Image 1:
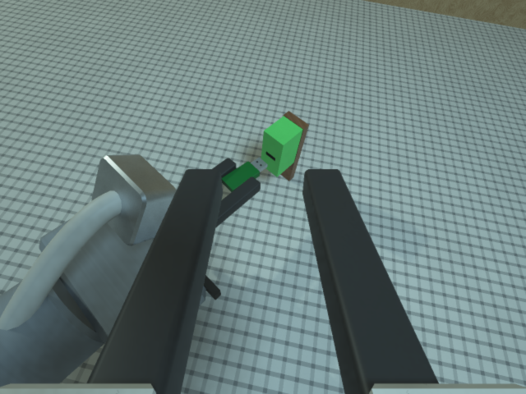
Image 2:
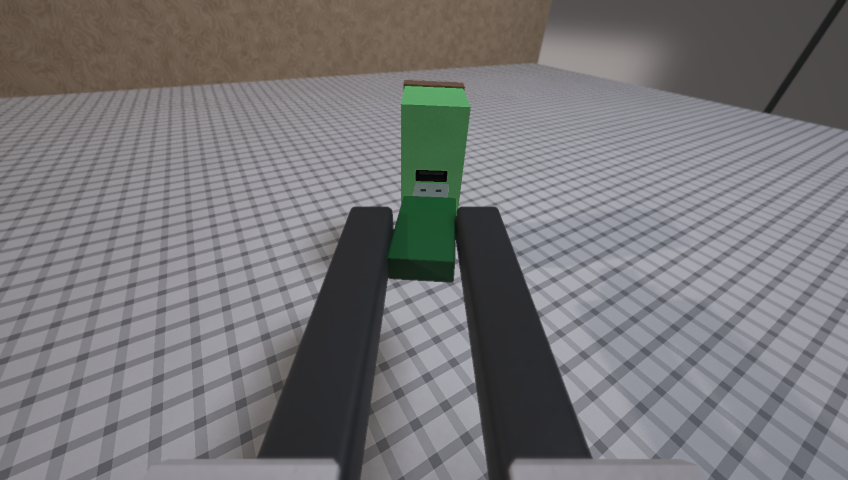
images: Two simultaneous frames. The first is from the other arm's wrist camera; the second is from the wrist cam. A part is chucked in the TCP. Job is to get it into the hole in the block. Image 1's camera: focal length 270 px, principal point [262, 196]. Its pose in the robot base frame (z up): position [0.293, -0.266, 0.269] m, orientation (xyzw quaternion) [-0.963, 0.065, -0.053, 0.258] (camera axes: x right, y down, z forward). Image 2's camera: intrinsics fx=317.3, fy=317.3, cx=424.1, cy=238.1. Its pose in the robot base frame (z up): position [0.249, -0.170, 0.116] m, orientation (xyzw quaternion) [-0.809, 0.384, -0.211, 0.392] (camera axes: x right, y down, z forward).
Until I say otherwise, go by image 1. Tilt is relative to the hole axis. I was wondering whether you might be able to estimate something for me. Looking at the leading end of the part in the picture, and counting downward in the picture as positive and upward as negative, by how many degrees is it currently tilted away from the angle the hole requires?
+4.4°

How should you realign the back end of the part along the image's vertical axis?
Tilt it down

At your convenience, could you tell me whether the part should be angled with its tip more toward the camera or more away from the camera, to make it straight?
Away

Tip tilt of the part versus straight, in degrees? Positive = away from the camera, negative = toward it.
-2.0°

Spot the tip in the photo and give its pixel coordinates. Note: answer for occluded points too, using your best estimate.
[263, 162]

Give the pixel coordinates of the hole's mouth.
[270, 156]

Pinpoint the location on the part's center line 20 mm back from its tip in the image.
[247, 172]

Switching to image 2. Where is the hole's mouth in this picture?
[431, 176]

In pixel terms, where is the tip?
[431, 188]

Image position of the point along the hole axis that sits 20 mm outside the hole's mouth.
[432, 202]

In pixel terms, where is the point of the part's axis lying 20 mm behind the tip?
[427, 218]

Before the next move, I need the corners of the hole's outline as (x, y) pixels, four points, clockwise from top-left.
[415, 169], [447, 170], [446, 182], [415, 181]

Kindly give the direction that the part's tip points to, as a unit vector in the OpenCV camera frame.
[0.09, -0.60, 0.80]

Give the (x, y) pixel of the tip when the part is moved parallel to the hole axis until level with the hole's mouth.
[431, 175]

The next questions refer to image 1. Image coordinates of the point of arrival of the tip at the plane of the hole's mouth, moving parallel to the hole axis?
[270, 156]

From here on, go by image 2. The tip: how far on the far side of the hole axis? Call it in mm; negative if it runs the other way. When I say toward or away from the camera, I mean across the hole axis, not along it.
-0.1
